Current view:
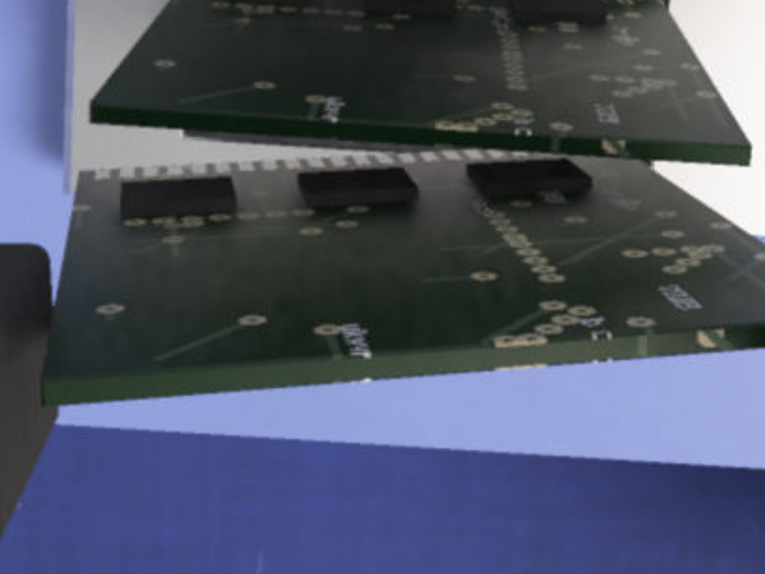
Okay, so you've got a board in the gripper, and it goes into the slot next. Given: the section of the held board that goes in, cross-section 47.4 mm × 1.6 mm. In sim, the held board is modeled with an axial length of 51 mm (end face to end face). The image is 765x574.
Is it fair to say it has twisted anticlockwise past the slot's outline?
Yes
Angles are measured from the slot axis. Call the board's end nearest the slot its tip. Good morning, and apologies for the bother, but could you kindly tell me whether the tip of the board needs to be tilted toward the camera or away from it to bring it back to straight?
Toward
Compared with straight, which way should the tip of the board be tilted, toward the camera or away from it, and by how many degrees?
Toward the camera, 8°
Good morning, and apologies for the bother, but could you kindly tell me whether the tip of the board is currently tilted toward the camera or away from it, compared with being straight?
Away
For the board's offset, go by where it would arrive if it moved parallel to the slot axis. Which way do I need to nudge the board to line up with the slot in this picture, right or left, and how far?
Right, 5.7 mm
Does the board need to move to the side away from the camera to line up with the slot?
Yes
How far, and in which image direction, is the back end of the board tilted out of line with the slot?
10° to the right
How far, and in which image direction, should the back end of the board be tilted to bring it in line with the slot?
10° to the left
